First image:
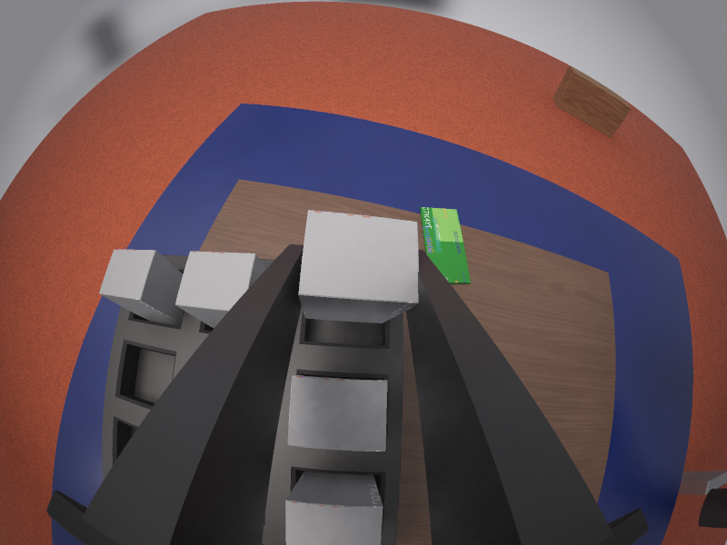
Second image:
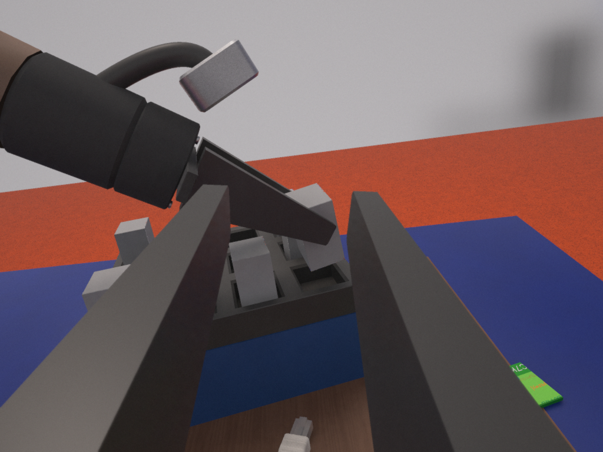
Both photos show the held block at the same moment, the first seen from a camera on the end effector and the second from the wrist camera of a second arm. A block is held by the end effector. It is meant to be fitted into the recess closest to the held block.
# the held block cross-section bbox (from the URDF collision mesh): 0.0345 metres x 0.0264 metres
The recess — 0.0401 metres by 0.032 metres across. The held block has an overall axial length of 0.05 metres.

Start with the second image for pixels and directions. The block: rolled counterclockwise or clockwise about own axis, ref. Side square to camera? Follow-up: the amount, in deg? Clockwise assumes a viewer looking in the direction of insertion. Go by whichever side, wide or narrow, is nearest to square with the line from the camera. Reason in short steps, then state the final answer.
Across its bottom, its midline runs from [304, 260] to [337, 248]
Square to the camera, that would run from [304, 258] to [337, 250]
So it's rolled about 10° counterclockwise
Answer: counterclockwise, 10°
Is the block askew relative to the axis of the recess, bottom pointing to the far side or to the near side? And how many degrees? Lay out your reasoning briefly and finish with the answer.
Bottom at [320, 254]
30 mm back along its center line: [312, 220]
If it were straight, that would be at [316, 217]
The difference has a component of 2.1 px to the near side
At about 0.47 px/mm, that's 2.1 / 0.47 = 4.5 mm
Its back end leans asin(4.5 / 30) = 9° that way, so its bottom points to the far side
Answer: far side, 9°
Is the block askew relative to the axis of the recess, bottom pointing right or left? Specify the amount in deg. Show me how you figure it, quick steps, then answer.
Bottom at [320, 254]
30 mm back along its center line: [312, 220]
If it were straight, that would be at [316, 217]
The difference has a component of 4.0 px left
At about 1.37 px/mm, that's 4.0 / 1.37 = 2.9 mm
Its back end leans asin(2.9 / 30) = 6° that way, so its bottom points right
Answer: right, 6°
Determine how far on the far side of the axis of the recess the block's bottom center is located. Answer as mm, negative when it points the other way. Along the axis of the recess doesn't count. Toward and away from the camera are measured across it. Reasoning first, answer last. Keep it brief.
The second image: bottom at [320, 254], recess at [317, 273]
The first image: bottom at [345, 292], recess at [346, 311]
Let g be the gap along the axis, d the offset away from the second image's camera, and s the offset to the right in the second image
s ≈ 4.3 mm
In the second image it looks 14.3 mm out along the axis: 0.89 g + 0.46 d = 14.3
In the first image it looks 0.2 mm across the axis (right is positive): -0.95 d + 0.32 s = 0.2
Solving: g = 15.4 mm, d = 1.2 mm
Answer: +1.2
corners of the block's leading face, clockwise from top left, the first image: [310, 262], [383, 268], [381, 323], [305, 318]
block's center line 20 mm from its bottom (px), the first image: [350, 281]
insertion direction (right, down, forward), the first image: [-0.04, 0.42, 0.91]
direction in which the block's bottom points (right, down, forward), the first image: [-0.16, 0.29, 0.94]
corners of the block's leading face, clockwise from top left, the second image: [298, 249], [329, 238], [345, 259], [311, 271]
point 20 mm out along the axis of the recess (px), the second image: [314, 250]
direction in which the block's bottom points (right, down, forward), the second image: [0.23, 0.84, 0.49]
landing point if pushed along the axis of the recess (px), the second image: [323, 272]
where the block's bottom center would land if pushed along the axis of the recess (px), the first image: [345, 303]
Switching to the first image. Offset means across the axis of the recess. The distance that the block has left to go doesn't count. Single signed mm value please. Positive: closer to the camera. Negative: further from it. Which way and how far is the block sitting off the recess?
-4.5
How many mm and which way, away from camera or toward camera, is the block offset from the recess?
4.5 mm away from the camera.
